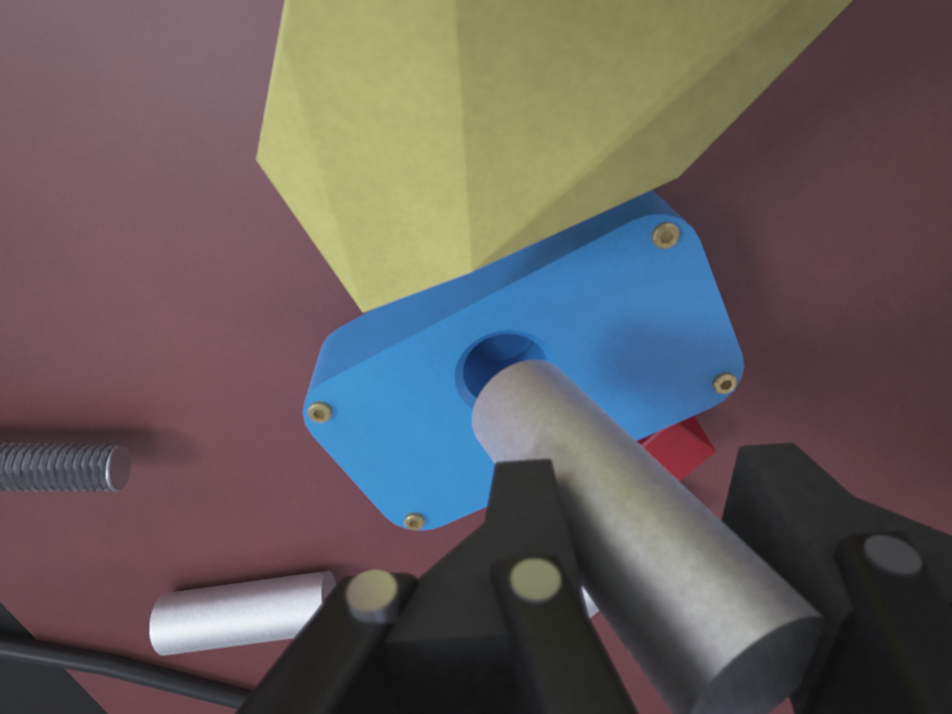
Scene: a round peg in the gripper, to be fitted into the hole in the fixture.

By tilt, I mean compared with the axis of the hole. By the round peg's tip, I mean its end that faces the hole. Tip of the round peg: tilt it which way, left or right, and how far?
20° to the right

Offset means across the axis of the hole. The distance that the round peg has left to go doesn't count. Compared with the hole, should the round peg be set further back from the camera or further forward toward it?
Further back

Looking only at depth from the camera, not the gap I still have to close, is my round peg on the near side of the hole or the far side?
It's on the near side.
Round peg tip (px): [521, 407]
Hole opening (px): [506, 376]
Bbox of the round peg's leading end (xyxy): [472, 359, 568, 451]
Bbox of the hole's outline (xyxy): [463, 338, 549, 411]
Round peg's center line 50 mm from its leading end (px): [753, 674]
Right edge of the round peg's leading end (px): [568, 386]
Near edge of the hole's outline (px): [499, 339]
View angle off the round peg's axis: 44°
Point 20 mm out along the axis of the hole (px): [517, 435]
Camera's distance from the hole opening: 13.0 cm
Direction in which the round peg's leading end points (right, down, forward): [-0.39, -0.47, 0.79]
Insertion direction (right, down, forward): [-0.05, -0.52, 0.85]
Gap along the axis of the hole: 26.8 mm
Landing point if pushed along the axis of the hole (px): [505, 329]
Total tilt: 20°
